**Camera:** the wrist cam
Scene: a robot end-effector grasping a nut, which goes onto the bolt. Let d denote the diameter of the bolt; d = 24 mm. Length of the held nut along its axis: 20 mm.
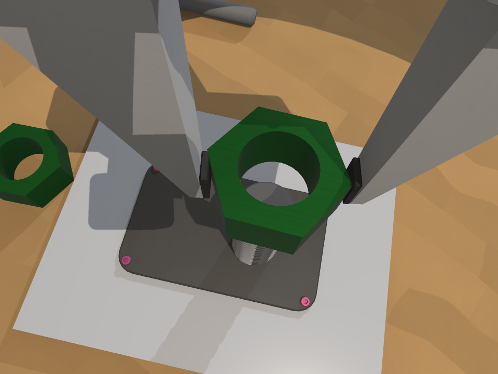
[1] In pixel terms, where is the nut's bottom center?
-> (272, 193)

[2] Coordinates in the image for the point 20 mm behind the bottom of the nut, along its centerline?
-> (278, 167)

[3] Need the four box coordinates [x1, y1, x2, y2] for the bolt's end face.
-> [237, 182, 294, 237]

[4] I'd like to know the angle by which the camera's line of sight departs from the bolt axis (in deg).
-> 18°

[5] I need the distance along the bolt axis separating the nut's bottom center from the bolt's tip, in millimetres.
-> 14 mm

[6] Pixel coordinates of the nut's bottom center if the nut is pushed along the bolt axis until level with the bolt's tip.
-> (268, 205)

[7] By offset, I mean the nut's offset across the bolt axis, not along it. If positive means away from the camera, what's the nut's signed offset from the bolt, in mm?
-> +2 mm

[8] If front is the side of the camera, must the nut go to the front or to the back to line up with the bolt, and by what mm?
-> To the front, 2 mm.

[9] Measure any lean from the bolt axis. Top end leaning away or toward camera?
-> away
